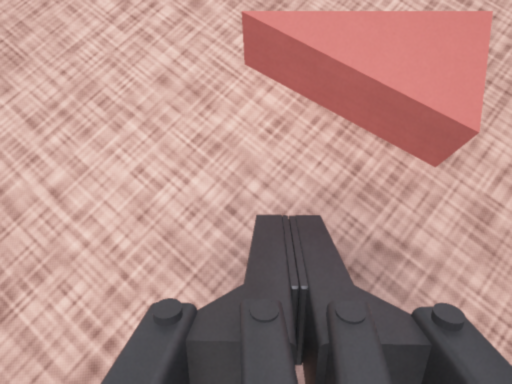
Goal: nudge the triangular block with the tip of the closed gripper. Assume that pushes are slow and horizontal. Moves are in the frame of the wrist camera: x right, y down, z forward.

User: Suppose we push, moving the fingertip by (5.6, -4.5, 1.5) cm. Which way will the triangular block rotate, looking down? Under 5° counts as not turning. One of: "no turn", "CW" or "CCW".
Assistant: CCW
